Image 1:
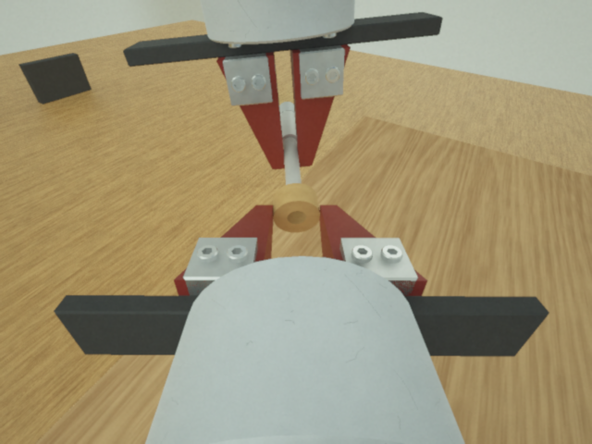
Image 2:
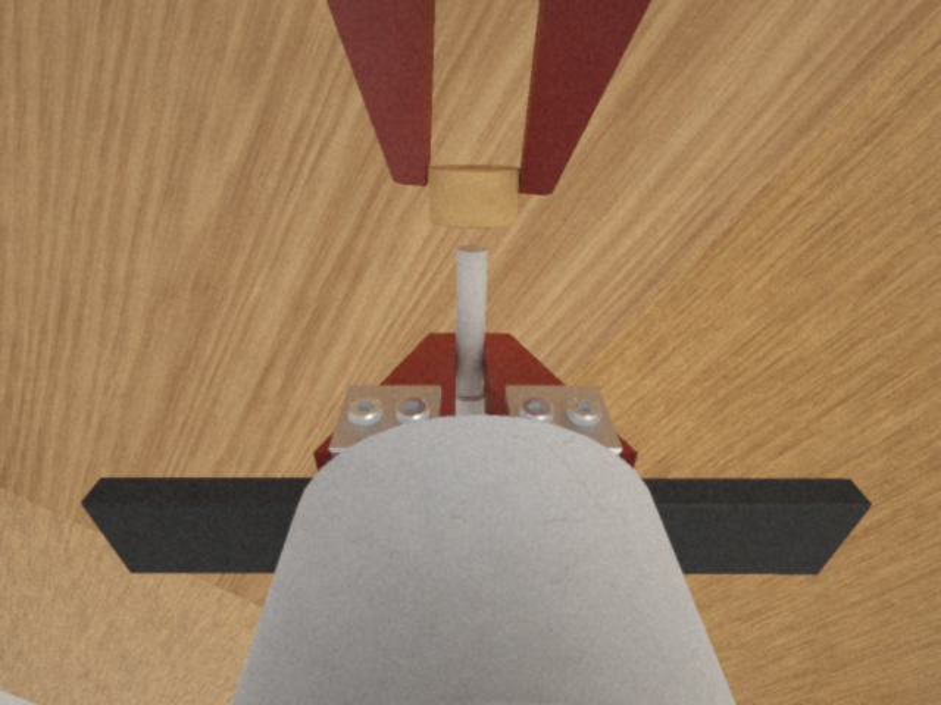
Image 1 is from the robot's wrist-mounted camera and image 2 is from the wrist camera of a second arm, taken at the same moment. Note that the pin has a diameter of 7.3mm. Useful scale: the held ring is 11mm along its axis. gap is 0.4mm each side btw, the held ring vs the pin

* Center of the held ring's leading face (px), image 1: (295, 199)
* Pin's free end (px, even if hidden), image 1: (294, 190)
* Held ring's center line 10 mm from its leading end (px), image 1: (296, 215)
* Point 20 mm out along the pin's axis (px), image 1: (296, 222)
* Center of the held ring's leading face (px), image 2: (472, 220)
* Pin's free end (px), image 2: (472, 248)
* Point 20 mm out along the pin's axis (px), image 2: (474, 154)
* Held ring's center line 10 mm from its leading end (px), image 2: (473, 172)
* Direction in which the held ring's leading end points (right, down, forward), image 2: [-0.01, 0.89, 0.45]
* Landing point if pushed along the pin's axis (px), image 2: (472, 249)
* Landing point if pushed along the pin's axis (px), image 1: (294, 189)
